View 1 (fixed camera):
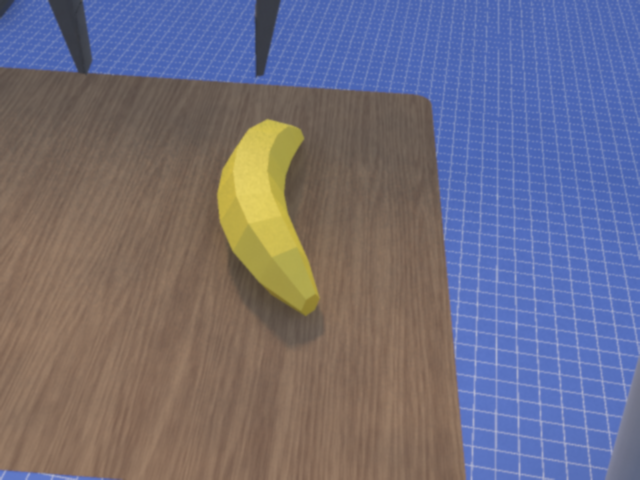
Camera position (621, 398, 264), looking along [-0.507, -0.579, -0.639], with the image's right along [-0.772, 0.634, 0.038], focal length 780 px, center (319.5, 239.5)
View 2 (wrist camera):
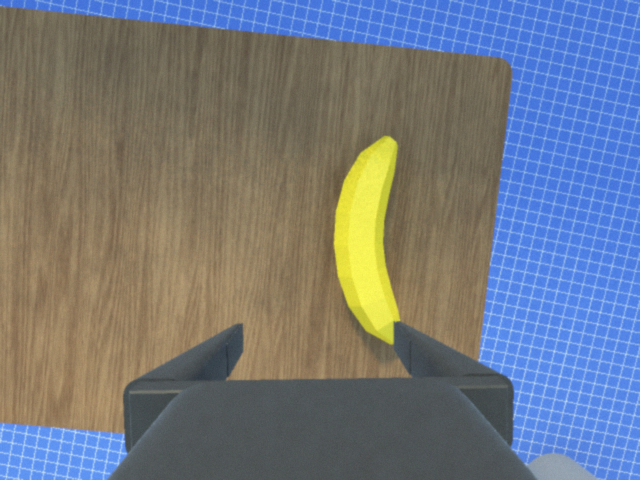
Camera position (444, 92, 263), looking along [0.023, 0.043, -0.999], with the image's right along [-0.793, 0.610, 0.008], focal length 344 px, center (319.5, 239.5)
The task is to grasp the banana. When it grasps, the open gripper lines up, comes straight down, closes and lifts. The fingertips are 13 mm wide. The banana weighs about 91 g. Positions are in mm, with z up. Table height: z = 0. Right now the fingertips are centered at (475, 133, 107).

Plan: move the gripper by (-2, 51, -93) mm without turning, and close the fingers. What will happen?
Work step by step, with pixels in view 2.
Open fingertips: (315, 347) and (409, 346)
Their height above the table: 15 mm
Way in: clear.
The fingers overlap it by 1 mm from their tips.
They meet a corner or a slope.
That's too steep for friction to hold.
Answer: It slips out as the fingers close.
